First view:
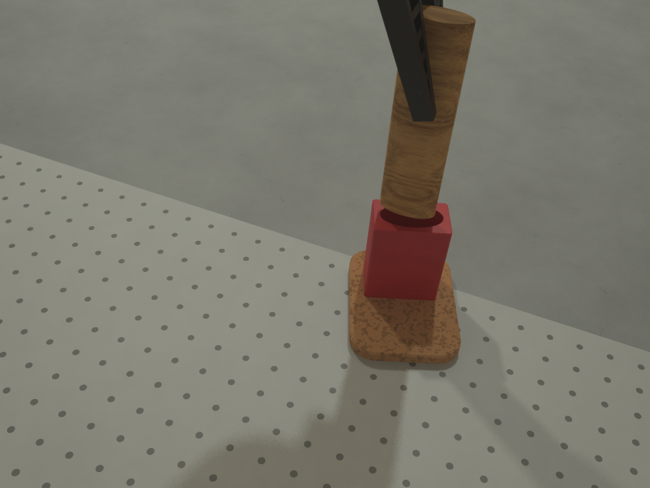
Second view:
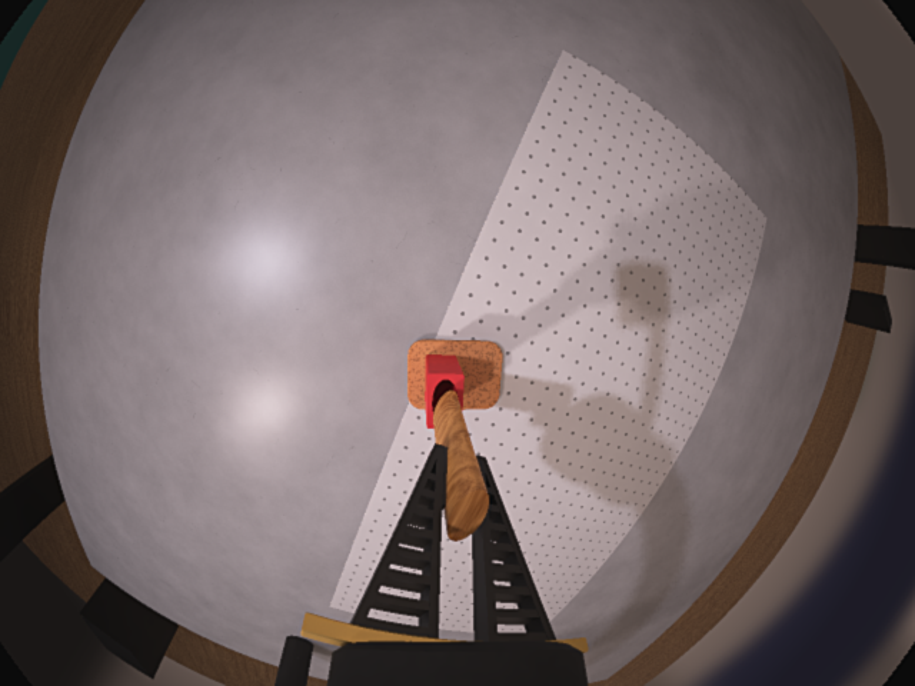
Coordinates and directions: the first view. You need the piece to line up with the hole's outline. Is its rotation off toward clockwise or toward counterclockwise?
It's off toward clockwise.

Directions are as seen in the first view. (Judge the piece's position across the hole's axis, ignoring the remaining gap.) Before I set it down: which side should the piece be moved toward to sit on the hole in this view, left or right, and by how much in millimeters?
Right, 2.9 millimeters

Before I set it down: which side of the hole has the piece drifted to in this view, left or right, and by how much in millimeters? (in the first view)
Left, 2.9 millimeters
